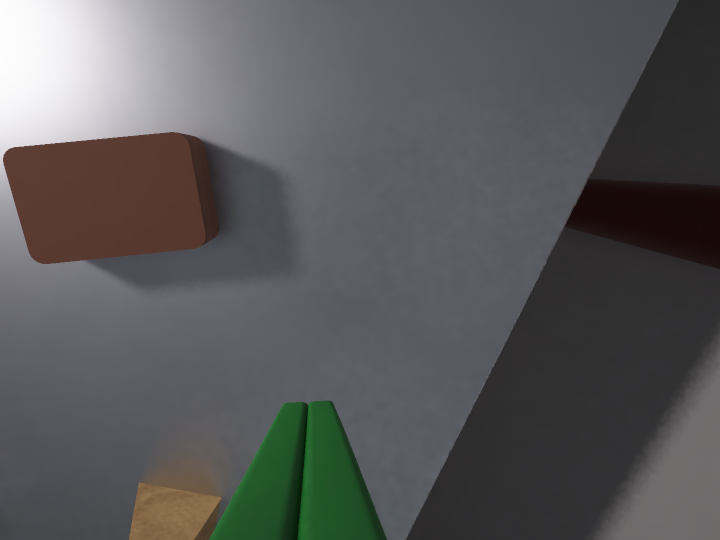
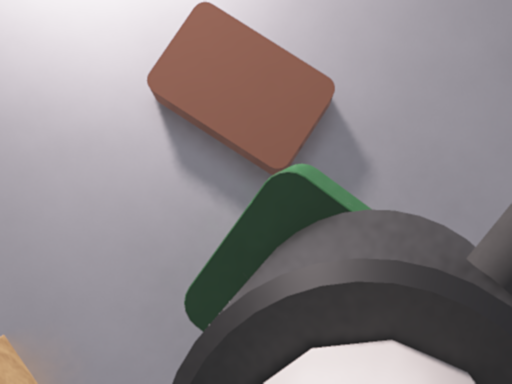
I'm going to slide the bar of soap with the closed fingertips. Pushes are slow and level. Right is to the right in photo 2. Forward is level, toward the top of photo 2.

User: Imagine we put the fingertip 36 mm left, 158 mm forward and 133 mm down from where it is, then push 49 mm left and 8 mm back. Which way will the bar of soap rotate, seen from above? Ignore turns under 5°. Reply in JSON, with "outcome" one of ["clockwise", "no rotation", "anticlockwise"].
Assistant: {"outcome": "anticlockwise"}
